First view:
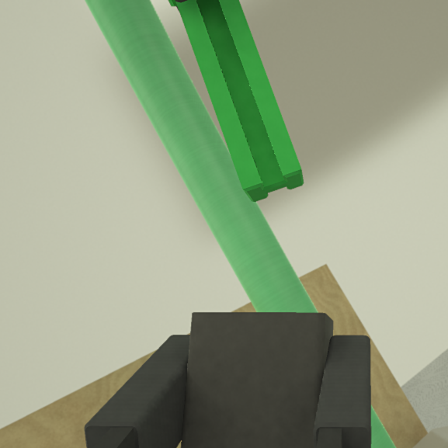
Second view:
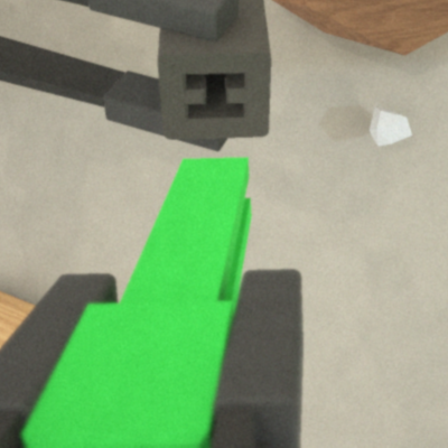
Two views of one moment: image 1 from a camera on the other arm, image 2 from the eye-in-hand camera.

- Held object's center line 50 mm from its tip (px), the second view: [179, 317]

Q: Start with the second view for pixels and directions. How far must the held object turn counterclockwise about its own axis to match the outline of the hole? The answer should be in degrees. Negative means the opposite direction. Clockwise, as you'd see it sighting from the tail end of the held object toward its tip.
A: -4.0

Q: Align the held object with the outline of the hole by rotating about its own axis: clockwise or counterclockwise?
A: Clockwise

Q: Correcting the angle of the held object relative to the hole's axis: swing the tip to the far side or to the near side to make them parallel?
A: Near side

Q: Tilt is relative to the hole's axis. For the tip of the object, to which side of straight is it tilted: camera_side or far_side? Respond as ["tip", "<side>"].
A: ["tip", "far_side"]
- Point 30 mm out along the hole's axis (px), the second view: [218, 180]

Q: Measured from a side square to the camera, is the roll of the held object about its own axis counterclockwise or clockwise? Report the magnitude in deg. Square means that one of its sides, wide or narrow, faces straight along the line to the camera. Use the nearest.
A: Counterclockwise, 18.6 deg
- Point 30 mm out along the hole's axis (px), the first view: [275, 195]
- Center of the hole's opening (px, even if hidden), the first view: [269, 317]
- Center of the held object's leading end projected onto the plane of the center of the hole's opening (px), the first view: [270, 317]
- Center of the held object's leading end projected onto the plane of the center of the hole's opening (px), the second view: [215, 98]
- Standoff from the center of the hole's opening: 32 mm
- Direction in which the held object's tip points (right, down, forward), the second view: [0.00, -0.33, 0.95]
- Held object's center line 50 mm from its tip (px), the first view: [211, 10]

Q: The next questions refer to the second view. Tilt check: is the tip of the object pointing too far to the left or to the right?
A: right

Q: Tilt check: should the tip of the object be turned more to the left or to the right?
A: left
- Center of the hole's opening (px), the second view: [215, 98]
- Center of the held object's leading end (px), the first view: [276, 188]
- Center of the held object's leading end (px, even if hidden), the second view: [218, 186]
